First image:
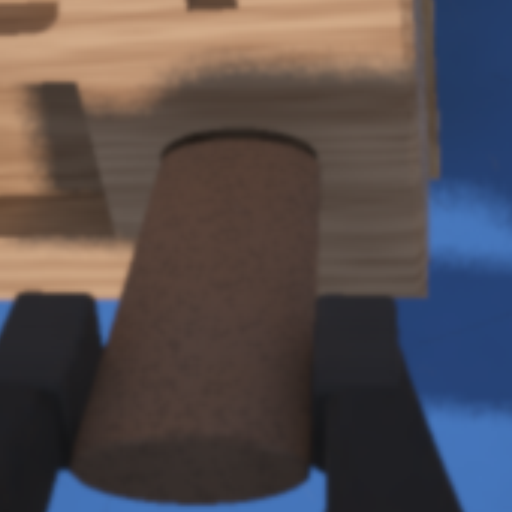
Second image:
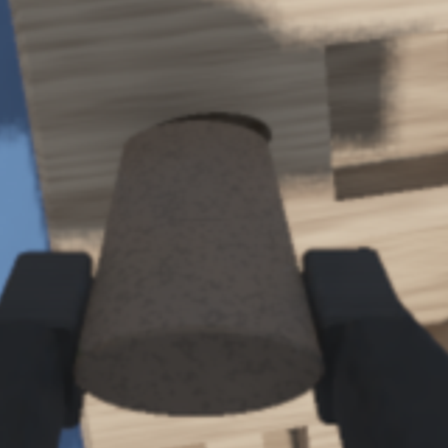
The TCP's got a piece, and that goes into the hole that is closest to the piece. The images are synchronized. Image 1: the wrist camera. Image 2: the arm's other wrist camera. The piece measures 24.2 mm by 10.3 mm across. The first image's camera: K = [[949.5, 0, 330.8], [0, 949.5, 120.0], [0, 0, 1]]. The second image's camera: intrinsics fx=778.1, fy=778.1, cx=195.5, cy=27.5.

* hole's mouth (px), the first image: [237, 158]
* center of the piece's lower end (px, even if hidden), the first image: [240, 167]
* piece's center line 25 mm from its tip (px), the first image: [222, 274]
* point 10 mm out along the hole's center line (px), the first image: [224, 195]
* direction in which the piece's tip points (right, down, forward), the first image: [0.01, -0.50, 0.86]
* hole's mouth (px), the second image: [200, 143]
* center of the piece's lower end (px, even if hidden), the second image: [196, 149]
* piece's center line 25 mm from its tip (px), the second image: [196, 221]
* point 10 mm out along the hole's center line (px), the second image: [206, 167]
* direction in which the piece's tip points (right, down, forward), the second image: [0.00, -0.24, 0.97]
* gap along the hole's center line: 2 mm
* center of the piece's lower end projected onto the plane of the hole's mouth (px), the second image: [194, 143]
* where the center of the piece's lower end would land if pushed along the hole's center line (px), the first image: [243, 159]
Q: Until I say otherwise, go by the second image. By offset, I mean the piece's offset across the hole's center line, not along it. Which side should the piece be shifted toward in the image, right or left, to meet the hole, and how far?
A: Right, 1 mm
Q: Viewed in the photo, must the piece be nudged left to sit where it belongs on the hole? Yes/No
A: No
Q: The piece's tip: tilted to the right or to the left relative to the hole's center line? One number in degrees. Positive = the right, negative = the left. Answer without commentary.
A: 5
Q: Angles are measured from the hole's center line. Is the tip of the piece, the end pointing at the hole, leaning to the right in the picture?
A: Yes
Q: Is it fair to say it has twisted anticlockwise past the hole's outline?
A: No
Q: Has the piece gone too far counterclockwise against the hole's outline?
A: No
